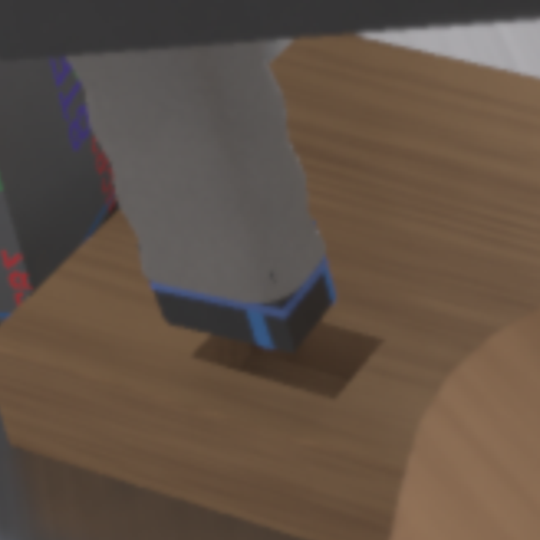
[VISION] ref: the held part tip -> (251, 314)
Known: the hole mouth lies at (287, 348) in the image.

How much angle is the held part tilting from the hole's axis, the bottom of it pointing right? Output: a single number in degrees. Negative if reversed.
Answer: 5
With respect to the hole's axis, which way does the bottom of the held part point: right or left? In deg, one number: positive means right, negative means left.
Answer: 5
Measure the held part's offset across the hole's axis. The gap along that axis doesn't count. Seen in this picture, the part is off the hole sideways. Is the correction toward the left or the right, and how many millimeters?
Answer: Toward the right, 3 mm
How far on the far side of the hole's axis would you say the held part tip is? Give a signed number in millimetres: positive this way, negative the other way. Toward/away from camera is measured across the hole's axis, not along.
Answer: -6
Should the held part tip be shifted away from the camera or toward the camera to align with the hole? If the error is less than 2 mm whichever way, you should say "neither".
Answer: Away
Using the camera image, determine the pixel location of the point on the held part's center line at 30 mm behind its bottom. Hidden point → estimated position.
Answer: (174, 72)
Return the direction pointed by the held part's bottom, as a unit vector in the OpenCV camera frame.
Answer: [0.12, 0.68, 0.72]
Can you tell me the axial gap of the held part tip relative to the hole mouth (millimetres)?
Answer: 10 mm
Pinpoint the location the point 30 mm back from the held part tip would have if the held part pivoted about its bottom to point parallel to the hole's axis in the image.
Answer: (203, 67)
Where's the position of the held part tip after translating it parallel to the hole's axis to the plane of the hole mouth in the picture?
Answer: (266, 389)
